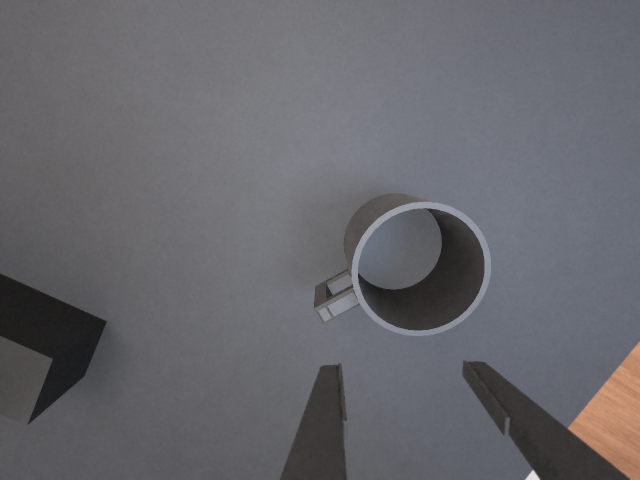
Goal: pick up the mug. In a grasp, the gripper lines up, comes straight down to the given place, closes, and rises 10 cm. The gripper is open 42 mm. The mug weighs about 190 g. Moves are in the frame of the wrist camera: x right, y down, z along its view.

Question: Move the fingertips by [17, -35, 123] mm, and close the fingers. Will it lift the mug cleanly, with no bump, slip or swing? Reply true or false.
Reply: false
